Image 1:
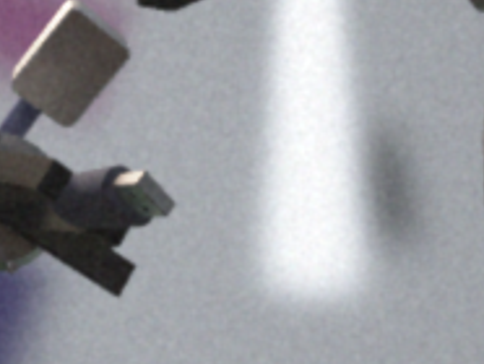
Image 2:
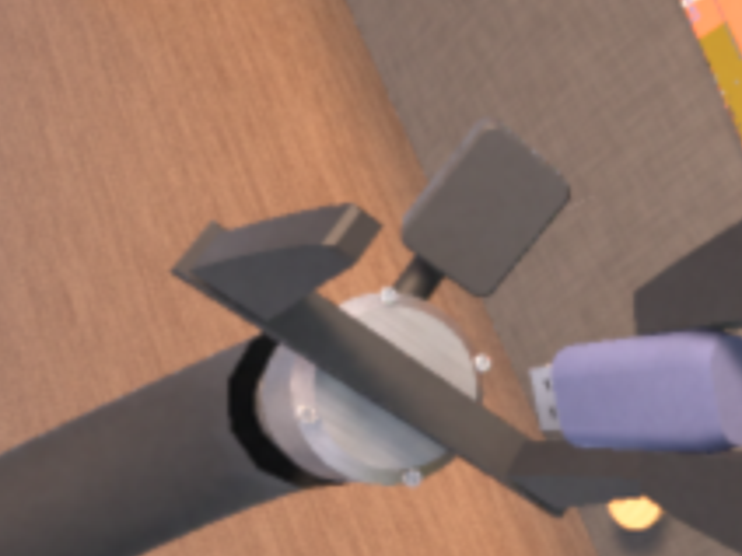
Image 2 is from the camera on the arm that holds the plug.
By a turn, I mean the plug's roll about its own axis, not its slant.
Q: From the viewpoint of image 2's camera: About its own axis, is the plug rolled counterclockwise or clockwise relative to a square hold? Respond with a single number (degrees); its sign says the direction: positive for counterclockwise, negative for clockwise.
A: 10
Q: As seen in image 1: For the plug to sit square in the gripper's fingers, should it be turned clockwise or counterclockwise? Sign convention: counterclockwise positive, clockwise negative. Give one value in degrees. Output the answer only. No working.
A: 10
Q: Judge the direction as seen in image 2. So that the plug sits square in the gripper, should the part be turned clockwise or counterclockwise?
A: clockwise
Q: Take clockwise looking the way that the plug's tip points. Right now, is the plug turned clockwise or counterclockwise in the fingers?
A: counterclockwise
